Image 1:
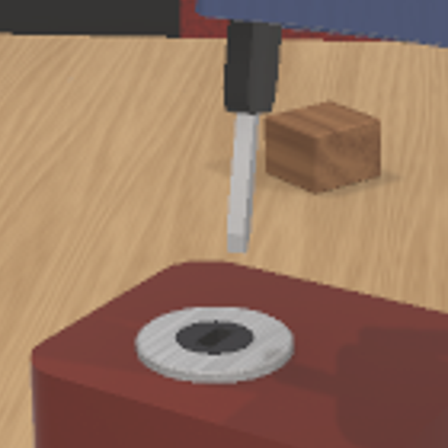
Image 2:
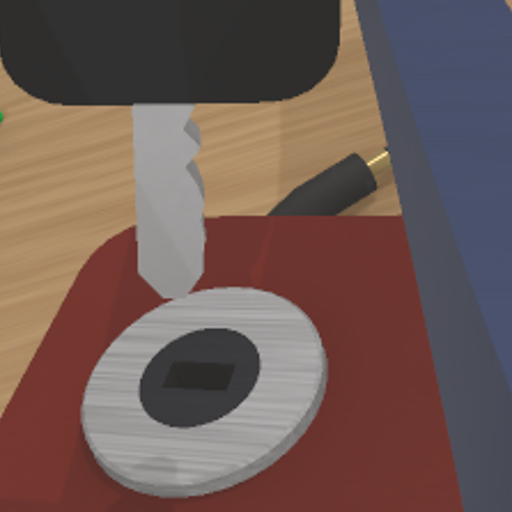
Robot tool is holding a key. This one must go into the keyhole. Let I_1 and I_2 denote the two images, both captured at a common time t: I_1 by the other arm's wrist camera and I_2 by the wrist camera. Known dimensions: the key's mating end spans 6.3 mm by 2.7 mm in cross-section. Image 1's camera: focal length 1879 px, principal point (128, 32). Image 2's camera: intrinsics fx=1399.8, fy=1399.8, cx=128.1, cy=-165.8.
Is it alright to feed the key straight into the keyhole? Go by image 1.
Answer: Not yet. Tilt the key's upper end 6° to the left and 16° nearer to the camera, pivoting on its bottom. Twist it 21° clockwise, as seen from its upper end. Shift the key 3.7 mm to the left and 1.2 mm nearer to the camera. Then push it straight in.
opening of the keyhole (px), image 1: (214, 337)
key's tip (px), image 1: (237, 252)
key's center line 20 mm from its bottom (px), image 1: (248, 122)
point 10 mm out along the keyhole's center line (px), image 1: (213, 277)
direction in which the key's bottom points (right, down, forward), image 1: [-0.09, 1.00, -0.01]
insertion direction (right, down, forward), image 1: [0.03, 0.96, 0.27]
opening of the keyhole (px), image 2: (199, 376)
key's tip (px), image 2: (174, 287)
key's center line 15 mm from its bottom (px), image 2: (171, 153)
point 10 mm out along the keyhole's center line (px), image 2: (166, 297)
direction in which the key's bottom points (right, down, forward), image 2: [0.03, 0.90, 0.43]
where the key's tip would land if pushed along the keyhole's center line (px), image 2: (219, 398)
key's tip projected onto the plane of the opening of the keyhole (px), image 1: (238, 334)
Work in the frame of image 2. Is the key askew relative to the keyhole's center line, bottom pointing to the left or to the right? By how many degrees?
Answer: 16° left
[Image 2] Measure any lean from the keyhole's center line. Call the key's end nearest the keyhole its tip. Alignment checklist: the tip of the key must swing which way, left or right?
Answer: right
